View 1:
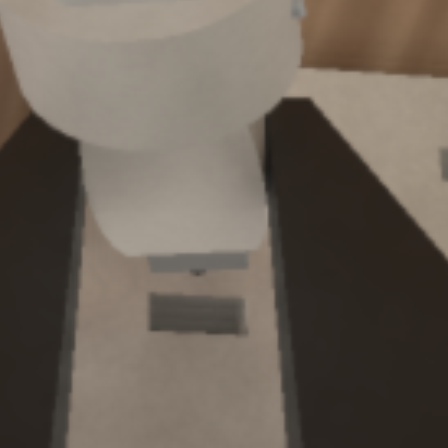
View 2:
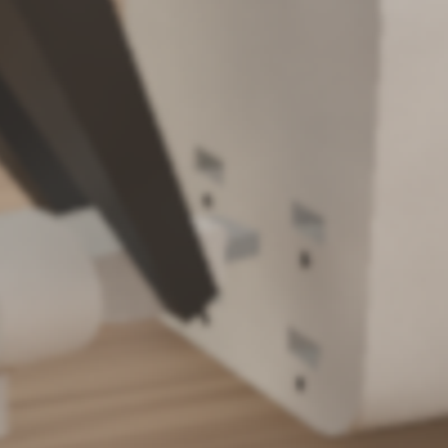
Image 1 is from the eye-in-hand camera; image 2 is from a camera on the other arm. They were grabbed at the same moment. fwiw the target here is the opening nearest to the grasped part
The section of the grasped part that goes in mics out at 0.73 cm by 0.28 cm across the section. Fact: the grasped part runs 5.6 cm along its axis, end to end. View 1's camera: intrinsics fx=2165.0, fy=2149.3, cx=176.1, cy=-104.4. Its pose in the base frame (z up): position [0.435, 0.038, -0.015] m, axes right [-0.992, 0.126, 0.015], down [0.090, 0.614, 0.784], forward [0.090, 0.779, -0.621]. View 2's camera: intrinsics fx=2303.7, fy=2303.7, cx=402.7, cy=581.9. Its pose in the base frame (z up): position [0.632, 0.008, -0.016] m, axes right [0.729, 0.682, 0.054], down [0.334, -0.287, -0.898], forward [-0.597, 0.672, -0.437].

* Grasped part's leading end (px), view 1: [200, 255]
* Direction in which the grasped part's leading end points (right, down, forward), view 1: [0.11, 0.61, 0.78]
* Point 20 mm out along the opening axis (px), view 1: [241, 185]
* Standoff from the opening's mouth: 9.7 mm
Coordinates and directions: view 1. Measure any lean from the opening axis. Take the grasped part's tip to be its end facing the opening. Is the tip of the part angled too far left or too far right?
Too far right
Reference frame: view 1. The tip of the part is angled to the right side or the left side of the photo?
It is angled to the right side.
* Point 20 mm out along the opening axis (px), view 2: [150, 242]
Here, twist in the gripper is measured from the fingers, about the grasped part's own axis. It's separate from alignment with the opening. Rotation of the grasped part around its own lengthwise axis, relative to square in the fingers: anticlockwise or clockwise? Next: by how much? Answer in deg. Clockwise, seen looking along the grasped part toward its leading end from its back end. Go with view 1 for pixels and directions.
Clockwise, 0.4°
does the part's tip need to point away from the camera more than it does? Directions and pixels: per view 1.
no
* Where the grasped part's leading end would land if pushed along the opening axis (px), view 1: [181, 314]
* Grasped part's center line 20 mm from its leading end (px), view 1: [170, 114]
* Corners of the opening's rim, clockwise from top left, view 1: [149, 292], [246, 298], [248, 335], [149, 330]
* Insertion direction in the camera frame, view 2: [0.85, -0.19, 0.49]
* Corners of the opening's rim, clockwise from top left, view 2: [291, 199], [324, 218], [323, 246], [290, 227]
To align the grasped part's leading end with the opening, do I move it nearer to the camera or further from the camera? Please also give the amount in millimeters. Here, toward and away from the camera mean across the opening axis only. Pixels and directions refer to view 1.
Further, 0.5 mm
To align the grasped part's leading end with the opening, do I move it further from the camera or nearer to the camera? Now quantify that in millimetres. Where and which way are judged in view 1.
Further, 0.5 mm
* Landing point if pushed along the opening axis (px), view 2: [313, 225]
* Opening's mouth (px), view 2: [307, 222]
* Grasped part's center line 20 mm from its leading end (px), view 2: [99, 267]
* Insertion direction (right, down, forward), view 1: [-0.15, 0.62, 0.77]
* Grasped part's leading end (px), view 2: [238, 234]
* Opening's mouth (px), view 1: [198, 314]
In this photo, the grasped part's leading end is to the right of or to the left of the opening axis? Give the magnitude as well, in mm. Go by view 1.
Left, 1.3 mm
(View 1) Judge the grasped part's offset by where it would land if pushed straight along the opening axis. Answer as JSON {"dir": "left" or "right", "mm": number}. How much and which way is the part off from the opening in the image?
{"dir": "left", "mm": 1.3}
